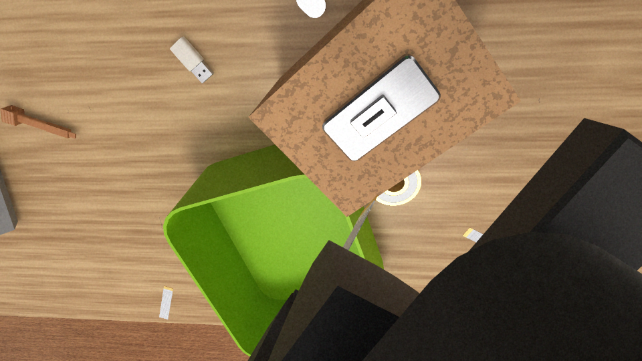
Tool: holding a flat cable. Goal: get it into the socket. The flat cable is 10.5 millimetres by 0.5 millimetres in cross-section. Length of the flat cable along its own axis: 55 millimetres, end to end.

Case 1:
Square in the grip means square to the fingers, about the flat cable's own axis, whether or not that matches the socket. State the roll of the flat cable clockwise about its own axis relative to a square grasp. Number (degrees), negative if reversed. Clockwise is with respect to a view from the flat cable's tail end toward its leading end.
3

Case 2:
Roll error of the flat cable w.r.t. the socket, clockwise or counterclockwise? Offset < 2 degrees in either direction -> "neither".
counterclockwise

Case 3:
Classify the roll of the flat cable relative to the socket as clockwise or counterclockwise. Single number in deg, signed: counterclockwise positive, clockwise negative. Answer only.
19

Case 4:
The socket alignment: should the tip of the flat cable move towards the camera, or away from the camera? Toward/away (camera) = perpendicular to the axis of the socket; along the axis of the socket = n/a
towards

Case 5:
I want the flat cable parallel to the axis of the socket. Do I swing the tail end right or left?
right

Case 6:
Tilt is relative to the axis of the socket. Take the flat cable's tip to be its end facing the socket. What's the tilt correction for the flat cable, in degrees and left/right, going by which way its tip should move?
18° left

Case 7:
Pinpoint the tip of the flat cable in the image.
[370, 203]

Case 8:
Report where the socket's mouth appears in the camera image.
[373, 118]

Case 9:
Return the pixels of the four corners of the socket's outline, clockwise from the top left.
[362, 124], [381, 109], [383, 112], [364, 126]

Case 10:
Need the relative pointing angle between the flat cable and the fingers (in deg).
25

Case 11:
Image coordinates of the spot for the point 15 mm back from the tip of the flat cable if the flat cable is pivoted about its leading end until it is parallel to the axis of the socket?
[371, 227]

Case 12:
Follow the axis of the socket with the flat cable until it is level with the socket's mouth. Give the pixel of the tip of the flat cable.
[365, 141]
